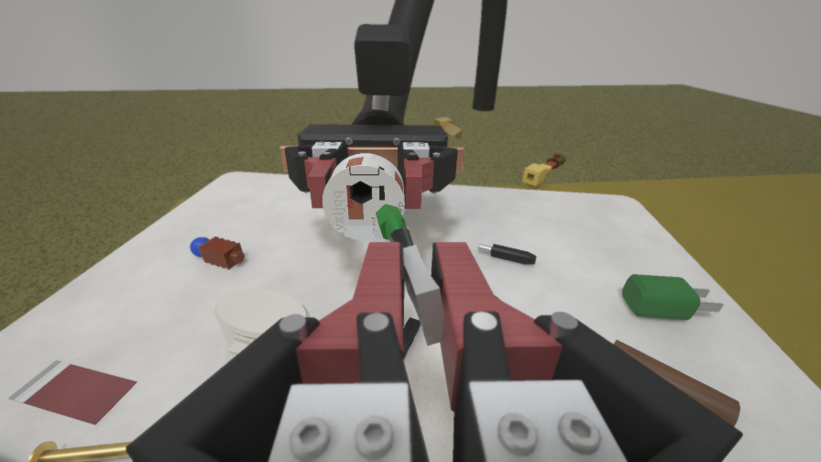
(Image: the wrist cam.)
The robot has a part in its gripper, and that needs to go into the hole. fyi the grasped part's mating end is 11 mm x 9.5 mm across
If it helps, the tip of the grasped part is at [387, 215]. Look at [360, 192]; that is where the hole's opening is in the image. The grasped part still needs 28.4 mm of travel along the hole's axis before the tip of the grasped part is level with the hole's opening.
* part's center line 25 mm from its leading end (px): [398, 238]
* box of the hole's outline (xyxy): [350, 182, 371, 203]
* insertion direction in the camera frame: [-0.02, -0.46, 0.89]
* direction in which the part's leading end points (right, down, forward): [-0.19, -0.36, 0.91]
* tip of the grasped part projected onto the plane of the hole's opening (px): [389, 191]
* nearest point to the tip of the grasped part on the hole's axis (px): [354, 217]

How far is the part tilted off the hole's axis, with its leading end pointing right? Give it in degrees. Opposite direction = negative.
-9

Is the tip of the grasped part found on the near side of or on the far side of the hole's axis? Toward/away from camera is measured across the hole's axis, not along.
near side

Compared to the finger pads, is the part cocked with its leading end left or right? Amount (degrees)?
9° left

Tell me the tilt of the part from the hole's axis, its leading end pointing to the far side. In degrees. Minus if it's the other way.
7

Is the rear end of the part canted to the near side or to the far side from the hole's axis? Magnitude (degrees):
7° to the near side

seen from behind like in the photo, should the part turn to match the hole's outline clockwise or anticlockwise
clockwise

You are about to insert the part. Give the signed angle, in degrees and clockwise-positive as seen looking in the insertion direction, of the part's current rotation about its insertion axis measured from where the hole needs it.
-12°
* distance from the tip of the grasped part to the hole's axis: 14.0 mm
